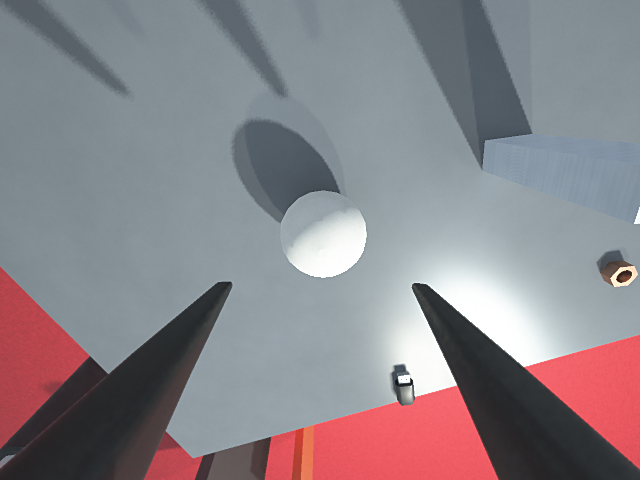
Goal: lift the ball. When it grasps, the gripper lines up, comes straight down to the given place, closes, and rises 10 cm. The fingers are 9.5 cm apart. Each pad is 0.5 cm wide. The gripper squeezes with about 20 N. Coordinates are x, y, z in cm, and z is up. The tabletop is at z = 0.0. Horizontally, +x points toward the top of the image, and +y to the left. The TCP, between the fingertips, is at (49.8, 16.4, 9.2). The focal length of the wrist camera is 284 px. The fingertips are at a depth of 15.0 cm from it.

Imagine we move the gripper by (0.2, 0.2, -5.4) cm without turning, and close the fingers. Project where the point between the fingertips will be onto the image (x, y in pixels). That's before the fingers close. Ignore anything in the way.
(319, 240)

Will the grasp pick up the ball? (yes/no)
yes

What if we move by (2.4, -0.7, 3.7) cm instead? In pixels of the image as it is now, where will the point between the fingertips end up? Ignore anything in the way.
(341, 286)

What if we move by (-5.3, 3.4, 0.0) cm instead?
(265, 359)

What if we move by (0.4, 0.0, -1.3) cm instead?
(322, 267)

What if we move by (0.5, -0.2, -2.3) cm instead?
(325, 257)
